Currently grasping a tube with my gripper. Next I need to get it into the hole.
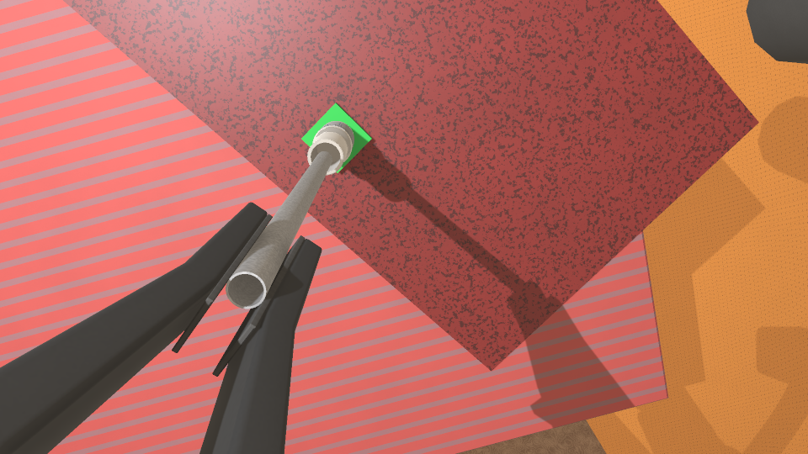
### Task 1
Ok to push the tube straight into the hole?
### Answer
Yes. It's lined up and straight, so push it straight in.
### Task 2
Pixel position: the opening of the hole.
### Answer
(325, 157)
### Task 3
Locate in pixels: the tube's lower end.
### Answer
(324, 159)
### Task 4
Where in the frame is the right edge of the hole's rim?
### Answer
(340, 157)
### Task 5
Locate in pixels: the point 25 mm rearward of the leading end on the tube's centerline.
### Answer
(318, 168)
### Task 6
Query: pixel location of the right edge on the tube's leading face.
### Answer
(332, 159)
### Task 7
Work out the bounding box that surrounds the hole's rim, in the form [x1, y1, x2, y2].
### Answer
[310, 142, 340, 171]
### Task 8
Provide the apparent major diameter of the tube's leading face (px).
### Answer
16
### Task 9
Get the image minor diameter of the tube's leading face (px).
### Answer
16
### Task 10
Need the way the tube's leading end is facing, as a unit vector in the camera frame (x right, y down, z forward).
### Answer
[-0.05, -0.27, 0.96]
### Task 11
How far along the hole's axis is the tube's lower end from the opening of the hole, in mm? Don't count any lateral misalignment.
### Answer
Can't tell exactly when looking along the axis: probably 0 to 28 mm. A side view would help.
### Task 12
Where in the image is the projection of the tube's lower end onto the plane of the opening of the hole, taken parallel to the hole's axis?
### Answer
(327, 154)
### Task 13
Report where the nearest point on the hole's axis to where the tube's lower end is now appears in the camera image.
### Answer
(322, 162)
